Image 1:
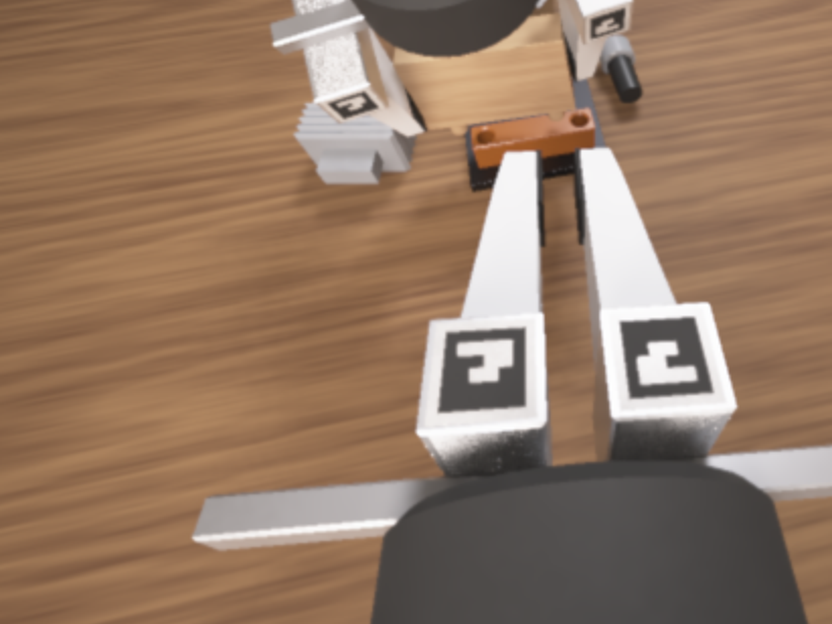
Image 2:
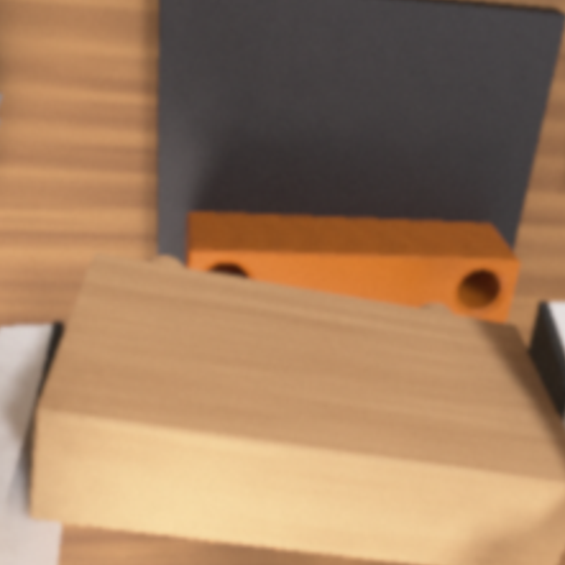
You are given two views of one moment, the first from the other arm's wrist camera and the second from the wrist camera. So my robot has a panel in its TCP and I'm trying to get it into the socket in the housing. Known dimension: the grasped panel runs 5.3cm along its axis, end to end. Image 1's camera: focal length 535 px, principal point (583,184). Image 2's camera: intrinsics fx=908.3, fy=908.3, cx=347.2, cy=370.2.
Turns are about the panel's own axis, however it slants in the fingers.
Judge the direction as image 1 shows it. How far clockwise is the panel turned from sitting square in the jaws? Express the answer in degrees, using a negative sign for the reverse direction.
+13
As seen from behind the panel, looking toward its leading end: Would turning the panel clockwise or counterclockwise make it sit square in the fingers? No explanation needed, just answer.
Counterclockwise
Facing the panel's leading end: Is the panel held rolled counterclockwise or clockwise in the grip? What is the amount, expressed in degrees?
13 degrees counterclockwise
